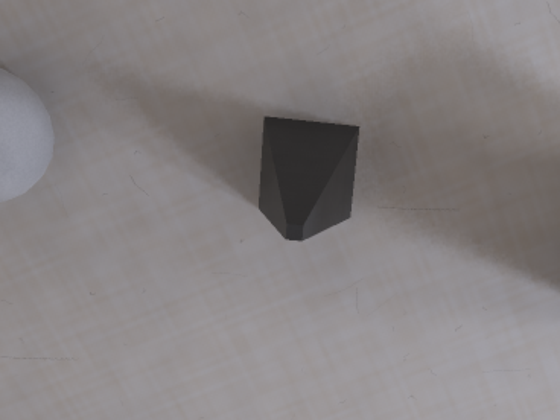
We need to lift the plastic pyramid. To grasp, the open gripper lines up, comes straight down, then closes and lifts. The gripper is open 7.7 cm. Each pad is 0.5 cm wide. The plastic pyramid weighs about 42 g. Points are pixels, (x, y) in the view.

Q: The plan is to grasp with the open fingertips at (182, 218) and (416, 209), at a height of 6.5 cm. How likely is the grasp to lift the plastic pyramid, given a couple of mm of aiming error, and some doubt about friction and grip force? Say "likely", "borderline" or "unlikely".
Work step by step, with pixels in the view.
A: Way in: clear.
The fingers overlap it by 2.1 cm from their tips.
Width at the pads: 1.3 cm
Once gripped, the pads press on it about 10° from head-on.
Weight: about 42 g
Center of mass: (304, 183), 0.0 cm horizontally from the middle of where it's gripped
The pads can hold that.
Answer: likely
